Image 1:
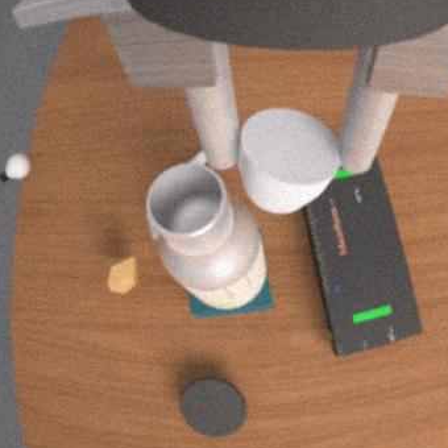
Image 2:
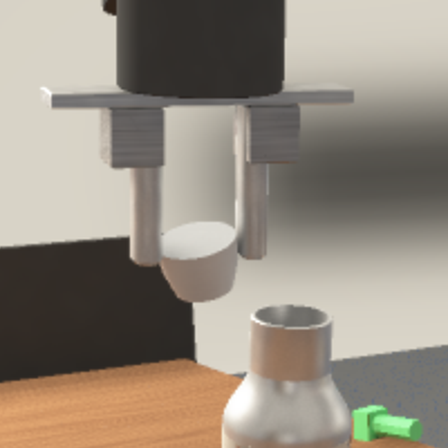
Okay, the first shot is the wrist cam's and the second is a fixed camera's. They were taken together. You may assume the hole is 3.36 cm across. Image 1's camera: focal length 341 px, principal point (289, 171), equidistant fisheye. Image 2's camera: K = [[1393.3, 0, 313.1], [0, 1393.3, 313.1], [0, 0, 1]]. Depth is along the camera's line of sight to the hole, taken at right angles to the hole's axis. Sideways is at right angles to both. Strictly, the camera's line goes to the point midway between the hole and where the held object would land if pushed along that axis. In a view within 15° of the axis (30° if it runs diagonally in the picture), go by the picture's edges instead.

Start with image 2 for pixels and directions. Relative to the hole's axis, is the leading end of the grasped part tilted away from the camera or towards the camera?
Away
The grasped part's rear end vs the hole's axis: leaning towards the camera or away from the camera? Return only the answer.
Towards
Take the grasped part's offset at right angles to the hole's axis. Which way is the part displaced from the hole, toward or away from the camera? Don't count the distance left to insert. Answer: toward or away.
toward
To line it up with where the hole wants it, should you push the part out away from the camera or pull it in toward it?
Push out
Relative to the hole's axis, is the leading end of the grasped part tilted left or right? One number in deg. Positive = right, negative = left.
11
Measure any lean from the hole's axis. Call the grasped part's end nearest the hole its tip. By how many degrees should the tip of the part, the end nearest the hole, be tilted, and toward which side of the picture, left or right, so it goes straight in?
11° to the left
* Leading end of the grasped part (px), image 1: (276, 185)
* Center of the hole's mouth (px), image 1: (184, 197)
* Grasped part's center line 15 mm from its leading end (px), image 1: (286, 159)
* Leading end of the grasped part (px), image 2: (205, 287)
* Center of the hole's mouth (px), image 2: (292, 315)
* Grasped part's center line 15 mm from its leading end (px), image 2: (199, 257)
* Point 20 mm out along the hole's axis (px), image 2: (294, 273)
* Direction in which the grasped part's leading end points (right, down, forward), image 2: [0.13, 0.86, 0.49]
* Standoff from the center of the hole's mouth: 0.0152 m
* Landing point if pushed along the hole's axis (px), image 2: (204, 320)
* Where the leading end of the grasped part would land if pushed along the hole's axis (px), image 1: (277, 202)
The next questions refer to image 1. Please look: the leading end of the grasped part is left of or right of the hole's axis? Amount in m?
0.0378 m right
